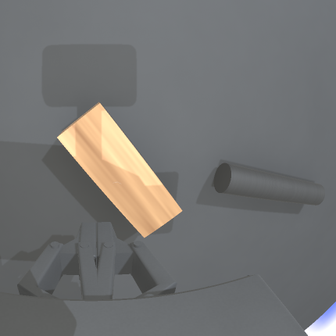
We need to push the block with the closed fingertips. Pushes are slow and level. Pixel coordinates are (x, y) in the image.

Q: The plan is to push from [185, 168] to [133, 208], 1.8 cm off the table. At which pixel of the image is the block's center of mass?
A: [122, 172]

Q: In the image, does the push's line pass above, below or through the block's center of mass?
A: Below it

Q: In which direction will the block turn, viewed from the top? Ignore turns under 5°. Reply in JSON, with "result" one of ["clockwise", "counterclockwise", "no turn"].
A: {"result": "clockwise"}
